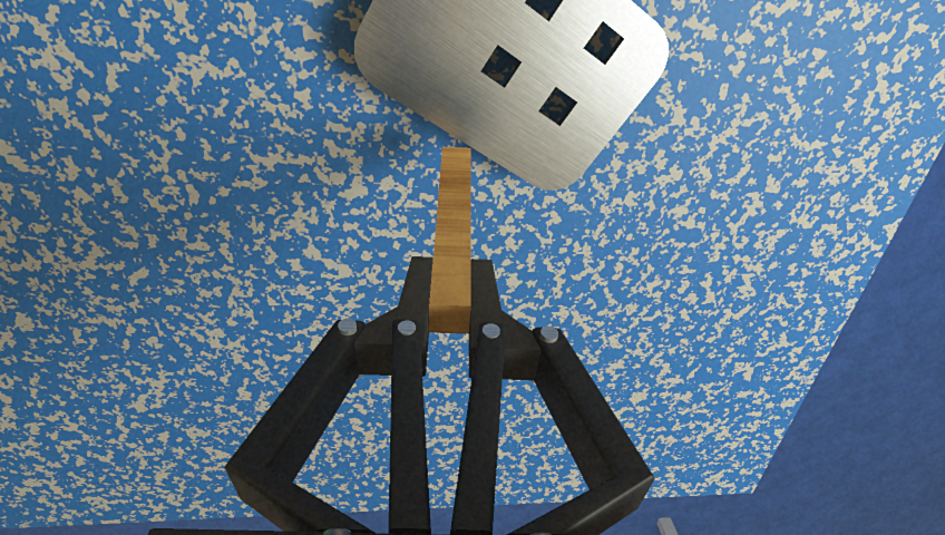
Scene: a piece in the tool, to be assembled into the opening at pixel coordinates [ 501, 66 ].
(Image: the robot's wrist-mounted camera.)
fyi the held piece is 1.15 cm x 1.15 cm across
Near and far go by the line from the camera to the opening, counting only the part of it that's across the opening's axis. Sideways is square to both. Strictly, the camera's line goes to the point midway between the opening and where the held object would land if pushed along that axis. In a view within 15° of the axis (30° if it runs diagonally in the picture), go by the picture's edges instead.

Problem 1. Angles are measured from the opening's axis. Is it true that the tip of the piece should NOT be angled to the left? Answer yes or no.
no

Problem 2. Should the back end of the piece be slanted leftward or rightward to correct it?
It should be slanted rightward.

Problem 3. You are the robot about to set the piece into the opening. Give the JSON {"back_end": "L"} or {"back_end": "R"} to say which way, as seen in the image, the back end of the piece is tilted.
{"back_end": "L"}

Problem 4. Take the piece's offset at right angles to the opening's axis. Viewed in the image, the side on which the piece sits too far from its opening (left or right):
Left

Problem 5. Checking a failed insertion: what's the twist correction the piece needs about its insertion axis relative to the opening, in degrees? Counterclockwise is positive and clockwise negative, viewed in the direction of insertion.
-31°

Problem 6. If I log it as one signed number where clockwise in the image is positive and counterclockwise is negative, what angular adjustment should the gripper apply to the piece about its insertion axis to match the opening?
31°

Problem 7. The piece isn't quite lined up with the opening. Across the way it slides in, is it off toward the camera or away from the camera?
away

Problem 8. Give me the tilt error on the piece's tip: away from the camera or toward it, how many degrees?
Toward the camera, 7°

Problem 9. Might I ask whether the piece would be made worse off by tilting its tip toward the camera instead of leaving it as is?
Yes

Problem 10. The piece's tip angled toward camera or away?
toward
